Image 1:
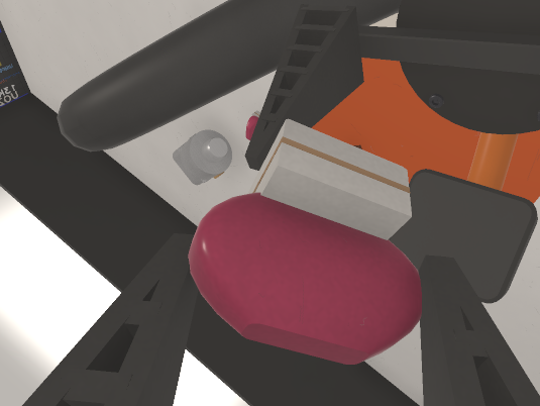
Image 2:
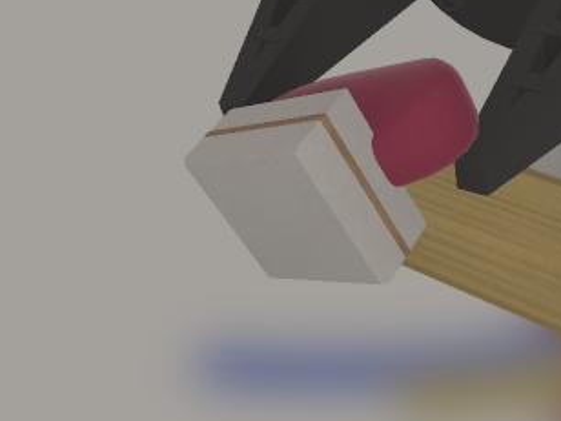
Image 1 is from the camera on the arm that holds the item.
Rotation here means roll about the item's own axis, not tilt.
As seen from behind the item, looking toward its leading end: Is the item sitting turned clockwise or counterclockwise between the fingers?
clockwise
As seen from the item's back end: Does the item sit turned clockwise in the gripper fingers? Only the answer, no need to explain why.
yes
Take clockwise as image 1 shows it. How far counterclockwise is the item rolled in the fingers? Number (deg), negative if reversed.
-22
